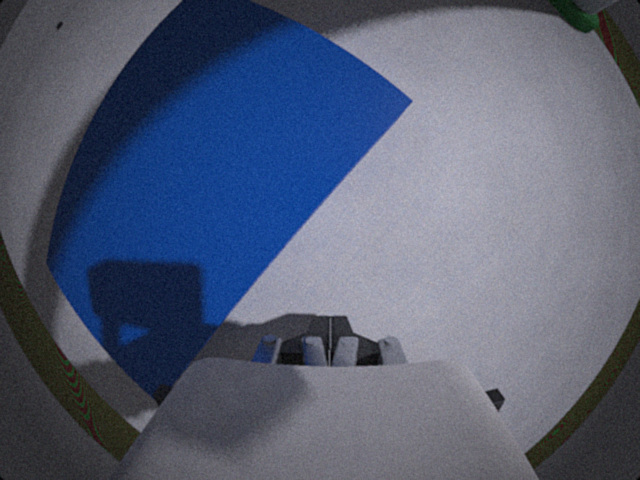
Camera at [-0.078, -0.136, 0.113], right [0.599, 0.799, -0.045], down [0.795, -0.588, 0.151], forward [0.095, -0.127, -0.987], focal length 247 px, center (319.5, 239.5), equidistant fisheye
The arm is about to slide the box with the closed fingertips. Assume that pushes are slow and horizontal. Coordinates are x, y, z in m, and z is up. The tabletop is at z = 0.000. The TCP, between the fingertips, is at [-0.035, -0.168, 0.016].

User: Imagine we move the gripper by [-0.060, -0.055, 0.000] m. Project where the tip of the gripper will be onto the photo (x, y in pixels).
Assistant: [168, 286]

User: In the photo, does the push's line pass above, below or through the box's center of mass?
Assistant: Below it

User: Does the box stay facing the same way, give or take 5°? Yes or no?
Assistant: No

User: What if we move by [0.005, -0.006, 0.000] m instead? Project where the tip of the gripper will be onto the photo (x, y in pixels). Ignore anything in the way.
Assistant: [326, 341]
